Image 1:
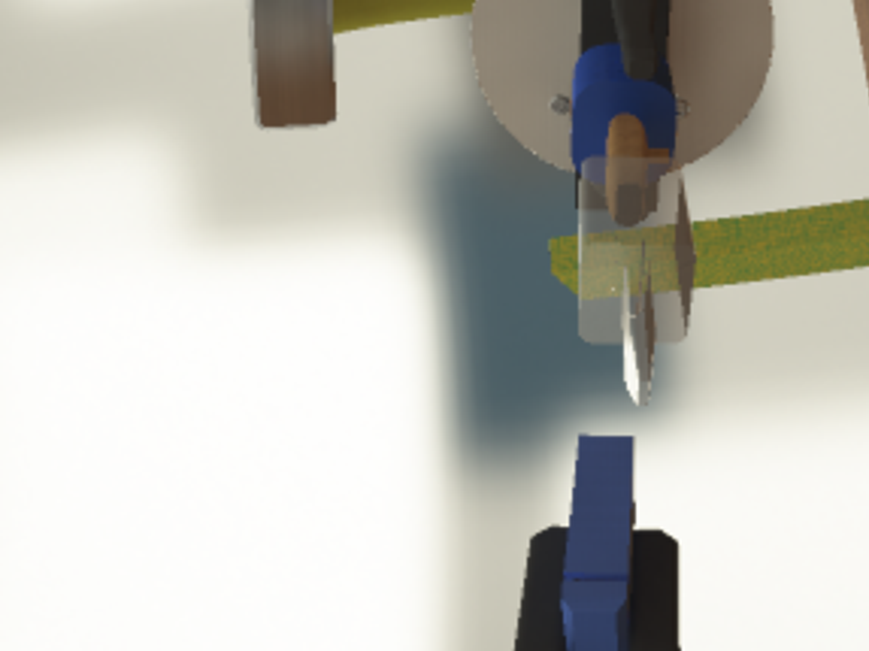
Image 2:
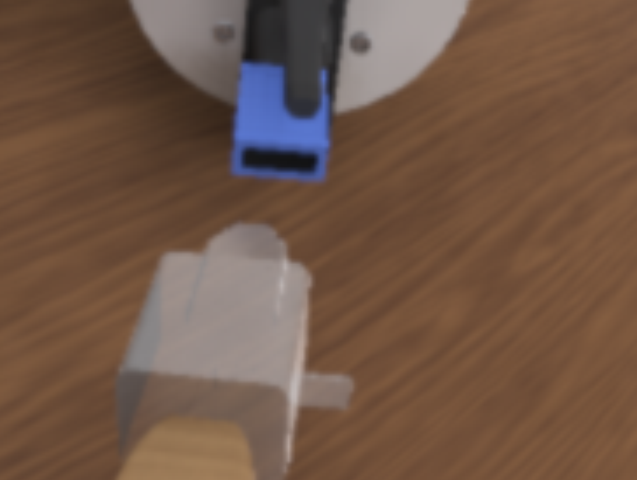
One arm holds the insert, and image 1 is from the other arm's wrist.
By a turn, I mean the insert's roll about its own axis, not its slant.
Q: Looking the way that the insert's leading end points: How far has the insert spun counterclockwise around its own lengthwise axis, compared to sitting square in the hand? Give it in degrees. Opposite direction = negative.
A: 0
